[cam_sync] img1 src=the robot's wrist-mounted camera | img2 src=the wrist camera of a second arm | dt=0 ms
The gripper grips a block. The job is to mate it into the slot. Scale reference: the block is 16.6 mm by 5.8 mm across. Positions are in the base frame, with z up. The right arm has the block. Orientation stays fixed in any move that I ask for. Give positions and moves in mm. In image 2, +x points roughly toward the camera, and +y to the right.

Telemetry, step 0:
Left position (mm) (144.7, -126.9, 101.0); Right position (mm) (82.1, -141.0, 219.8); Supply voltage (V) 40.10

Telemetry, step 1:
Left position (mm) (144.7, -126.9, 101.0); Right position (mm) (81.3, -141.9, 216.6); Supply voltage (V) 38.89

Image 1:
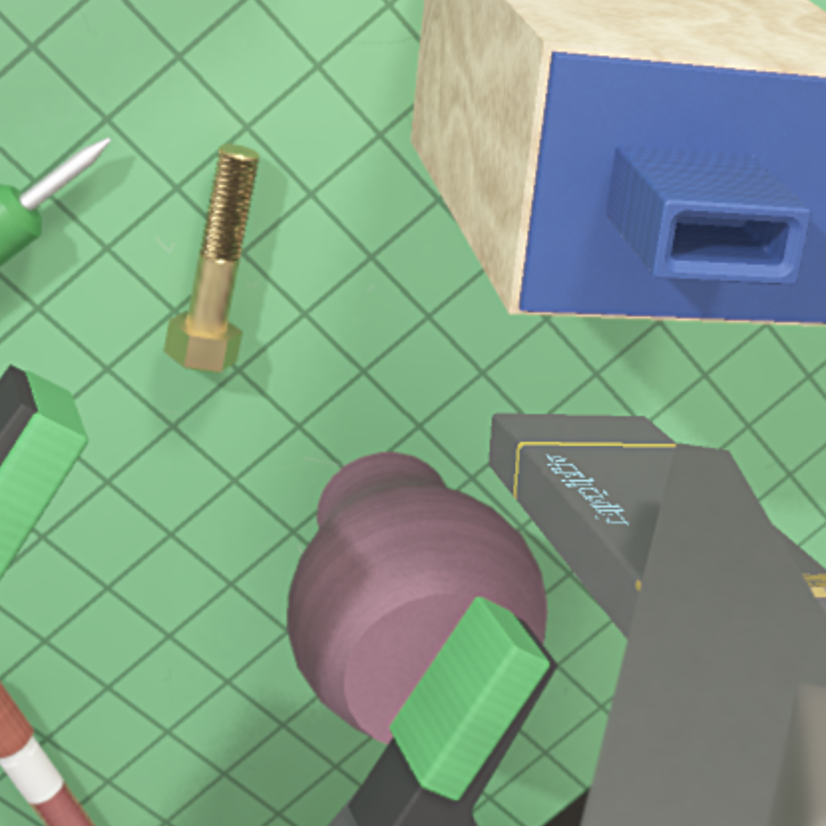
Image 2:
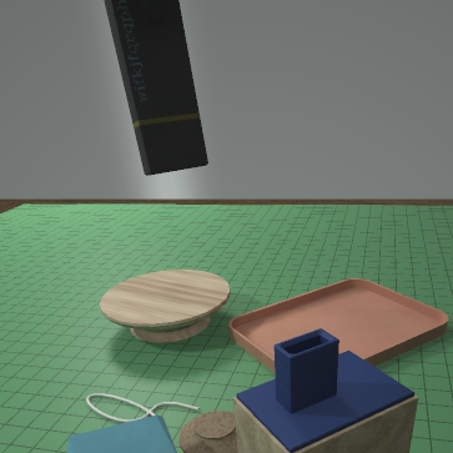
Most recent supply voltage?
38.89 V

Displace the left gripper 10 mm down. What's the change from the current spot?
(0.0, 0.0, -10.0)
